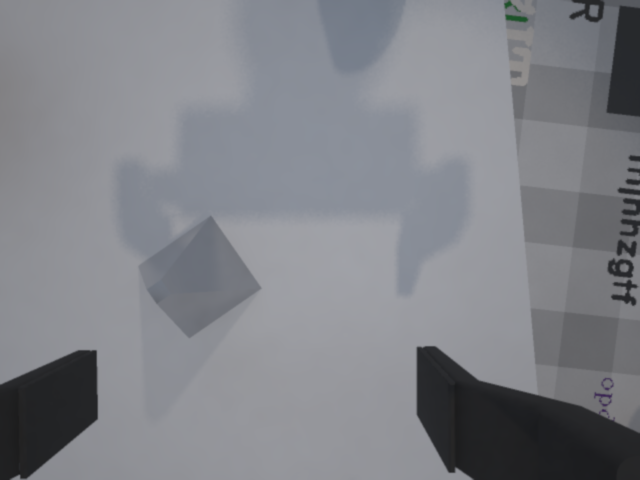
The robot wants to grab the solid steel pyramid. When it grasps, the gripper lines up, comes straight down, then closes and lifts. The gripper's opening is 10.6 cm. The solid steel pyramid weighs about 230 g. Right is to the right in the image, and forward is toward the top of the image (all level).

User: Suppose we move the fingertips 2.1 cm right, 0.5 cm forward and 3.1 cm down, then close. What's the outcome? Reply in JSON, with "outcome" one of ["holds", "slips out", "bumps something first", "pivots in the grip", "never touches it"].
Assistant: {"outcome": "bumps something first"}
